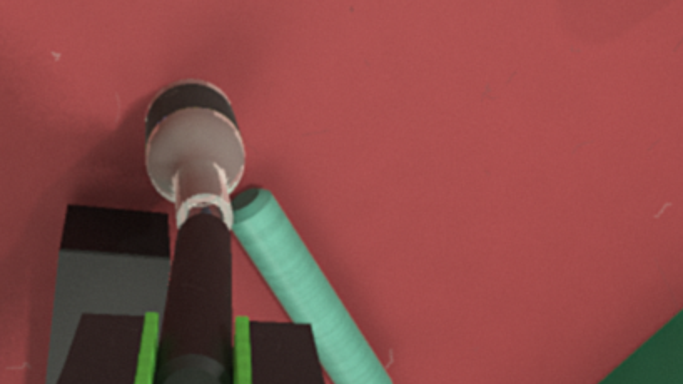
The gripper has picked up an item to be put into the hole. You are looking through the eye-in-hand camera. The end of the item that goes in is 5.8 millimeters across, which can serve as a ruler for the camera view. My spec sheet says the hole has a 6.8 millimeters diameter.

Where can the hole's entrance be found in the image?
(205, 219)

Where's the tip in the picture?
(206, 209)

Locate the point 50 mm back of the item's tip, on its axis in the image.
(197, 328)

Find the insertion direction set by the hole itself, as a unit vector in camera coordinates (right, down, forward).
[-0.10, -0.29, 0.95]

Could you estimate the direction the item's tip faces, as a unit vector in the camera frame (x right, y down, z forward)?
[-0.02, -0.16, 0.99]

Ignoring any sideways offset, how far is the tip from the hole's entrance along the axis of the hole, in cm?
0.13 cm

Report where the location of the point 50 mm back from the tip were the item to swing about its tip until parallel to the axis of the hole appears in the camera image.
(232, 376)

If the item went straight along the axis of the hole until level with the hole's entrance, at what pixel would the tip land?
(205, 205)

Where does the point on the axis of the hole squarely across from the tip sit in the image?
(205, 223)

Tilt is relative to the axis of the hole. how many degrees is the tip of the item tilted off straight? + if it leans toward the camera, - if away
-8.3°

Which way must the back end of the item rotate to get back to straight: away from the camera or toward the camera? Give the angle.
Away from the camera, 8.3°

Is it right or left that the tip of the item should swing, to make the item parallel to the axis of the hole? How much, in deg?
Left, 3.9°

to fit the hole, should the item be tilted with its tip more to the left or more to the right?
left

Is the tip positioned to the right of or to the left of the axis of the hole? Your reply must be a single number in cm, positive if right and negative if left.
0.05

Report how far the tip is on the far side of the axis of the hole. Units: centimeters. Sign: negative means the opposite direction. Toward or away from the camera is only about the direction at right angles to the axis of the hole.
-0.26

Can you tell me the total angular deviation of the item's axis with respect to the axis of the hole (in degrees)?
9.2°
